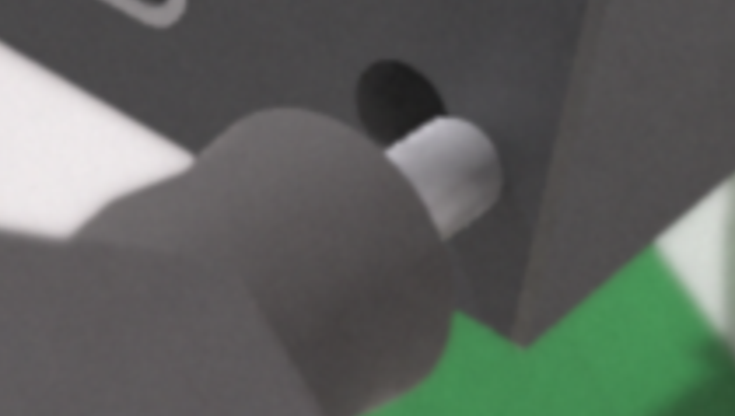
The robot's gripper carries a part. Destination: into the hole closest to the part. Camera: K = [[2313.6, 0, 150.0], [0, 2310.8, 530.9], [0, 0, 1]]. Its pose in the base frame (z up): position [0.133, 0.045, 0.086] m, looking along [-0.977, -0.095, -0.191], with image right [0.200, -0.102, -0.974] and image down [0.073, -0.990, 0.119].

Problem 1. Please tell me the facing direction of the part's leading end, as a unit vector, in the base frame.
[-0.48, 0.35, -0.80]
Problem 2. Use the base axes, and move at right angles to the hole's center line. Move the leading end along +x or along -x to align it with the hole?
-x
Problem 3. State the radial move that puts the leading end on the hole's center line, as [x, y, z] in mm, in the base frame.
[-1.5, 2.3, 2.0]
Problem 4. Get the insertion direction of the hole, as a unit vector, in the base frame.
[-0.44, 0.40, -0.81]
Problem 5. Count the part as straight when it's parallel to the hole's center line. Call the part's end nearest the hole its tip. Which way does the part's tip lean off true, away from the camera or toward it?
Away
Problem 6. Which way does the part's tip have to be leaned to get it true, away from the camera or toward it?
Toward
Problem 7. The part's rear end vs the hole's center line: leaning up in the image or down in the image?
Up
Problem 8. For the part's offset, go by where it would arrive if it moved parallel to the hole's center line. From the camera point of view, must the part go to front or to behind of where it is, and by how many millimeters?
To behind, 1.3 mm
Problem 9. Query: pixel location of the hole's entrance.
(402, 113)
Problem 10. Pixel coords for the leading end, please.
(460, 165)
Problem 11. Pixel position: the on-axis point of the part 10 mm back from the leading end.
(310, 267)
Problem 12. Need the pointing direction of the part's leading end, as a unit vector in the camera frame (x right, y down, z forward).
[0.65, -0.48, 0.59]
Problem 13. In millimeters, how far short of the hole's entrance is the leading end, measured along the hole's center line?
0.3 mm
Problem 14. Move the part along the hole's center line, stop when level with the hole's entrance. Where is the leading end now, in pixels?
(464, 162)
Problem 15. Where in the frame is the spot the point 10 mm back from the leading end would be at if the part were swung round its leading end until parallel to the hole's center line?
(307, 279)
